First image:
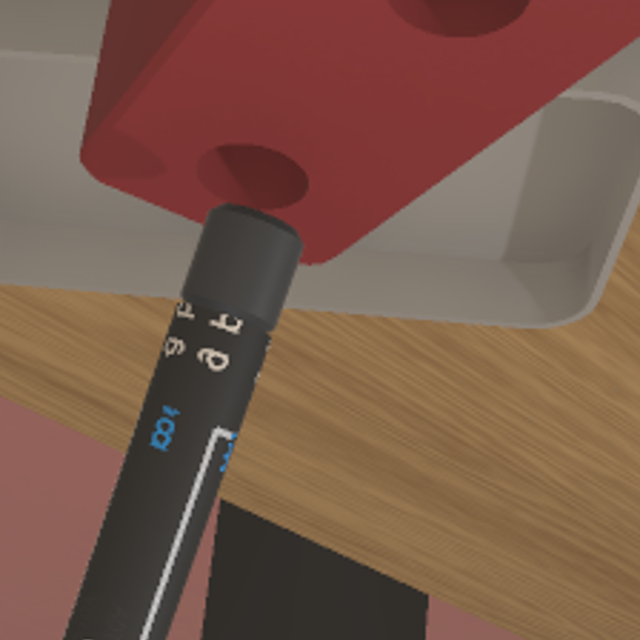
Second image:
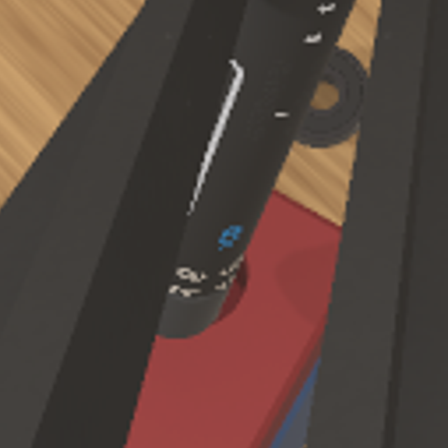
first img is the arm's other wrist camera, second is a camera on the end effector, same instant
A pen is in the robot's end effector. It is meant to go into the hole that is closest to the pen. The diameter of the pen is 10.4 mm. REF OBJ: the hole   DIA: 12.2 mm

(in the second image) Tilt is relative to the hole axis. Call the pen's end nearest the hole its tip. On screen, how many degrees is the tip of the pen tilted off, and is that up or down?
17.1°, down
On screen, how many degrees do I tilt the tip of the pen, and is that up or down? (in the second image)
17.1°, up
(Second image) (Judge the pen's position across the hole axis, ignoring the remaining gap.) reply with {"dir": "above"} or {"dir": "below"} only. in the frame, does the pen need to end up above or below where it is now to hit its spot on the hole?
{"dir": "above"}
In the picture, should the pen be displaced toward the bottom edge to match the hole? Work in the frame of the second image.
No
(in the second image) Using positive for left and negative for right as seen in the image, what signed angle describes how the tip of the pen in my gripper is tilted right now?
10.7°
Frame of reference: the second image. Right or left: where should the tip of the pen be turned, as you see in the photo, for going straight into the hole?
right
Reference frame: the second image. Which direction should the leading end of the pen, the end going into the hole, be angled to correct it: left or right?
right
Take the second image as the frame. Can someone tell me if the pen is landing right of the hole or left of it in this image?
It's landing left of it.
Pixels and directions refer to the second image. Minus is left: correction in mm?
1.8 mm
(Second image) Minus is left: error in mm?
-1.8 mm
